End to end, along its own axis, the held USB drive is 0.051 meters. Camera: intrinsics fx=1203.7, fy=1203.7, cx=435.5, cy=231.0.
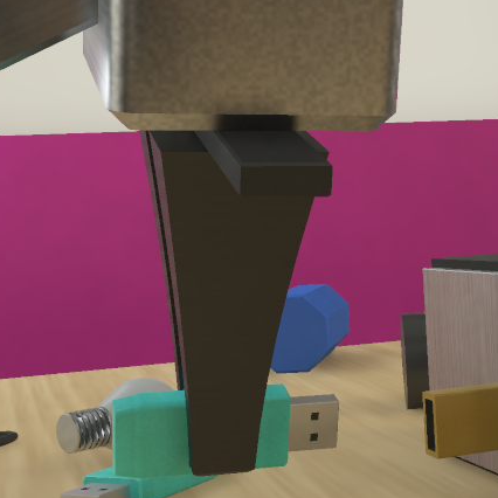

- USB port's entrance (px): (430, 424)
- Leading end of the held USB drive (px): (335, 420)
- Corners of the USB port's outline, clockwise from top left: (424, 398), (432, 400), (435, 452), (427, 448)
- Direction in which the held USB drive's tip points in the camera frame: [0.94, -0.02, 0.33]
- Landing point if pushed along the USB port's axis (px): (425, 409)
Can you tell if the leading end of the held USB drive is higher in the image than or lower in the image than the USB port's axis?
Higher
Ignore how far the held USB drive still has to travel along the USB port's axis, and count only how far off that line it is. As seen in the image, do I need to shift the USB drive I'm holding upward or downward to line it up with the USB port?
downward
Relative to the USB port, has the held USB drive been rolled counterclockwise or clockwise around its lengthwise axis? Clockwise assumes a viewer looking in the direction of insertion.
Clockwise
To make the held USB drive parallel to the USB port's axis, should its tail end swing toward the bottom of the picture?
Yes
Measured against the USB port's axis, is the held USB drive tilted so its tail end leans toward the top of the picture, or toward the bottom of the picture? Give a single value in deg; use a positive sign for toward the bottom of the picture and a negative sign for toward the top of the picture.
-3
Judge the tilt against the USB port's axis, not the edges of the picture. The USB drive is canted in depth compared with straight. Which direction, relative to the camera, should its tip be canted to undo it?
Away from the camera
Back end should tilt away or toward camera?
toward
